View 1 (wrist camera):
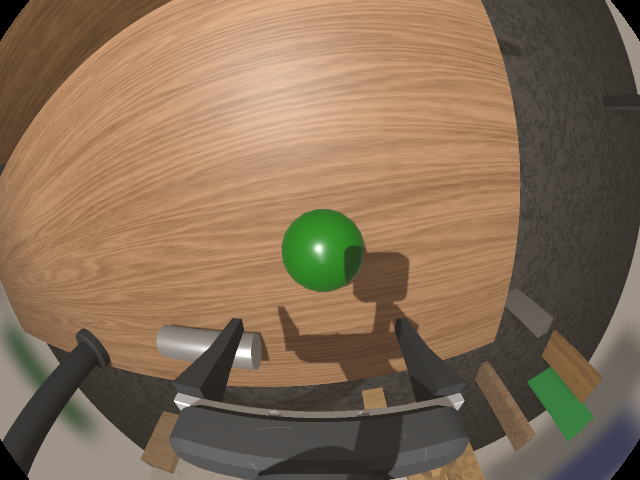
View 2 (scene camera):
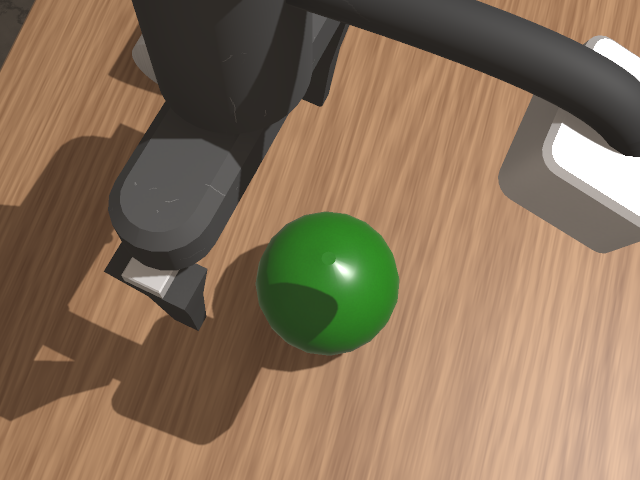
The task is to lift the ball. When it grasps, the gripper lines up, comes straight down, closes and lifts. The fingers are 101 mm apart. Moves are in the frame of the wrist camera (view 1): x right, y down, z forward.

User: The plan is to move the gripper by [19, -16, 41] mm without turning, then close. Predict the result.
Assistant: A finger catches its edge, and pushes it aside.

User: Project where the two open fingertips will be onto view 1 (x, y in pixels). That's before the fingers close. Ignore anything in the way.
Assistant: [280, 289] and [403, 287]

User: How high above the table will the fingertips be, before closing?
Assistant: 37 mm

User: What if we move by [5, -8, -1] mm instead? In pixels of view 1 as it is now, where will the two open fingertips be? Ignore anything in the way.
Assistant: [248, 313] and [403, 313]

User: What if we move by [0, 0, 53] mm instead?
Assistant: [262, 303] and [377, 303]

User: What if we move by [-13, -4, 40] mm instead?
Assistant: [242, 302] and [365, 303]

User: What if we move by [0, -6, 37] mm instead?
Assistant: [256, 301] and [381, 301]
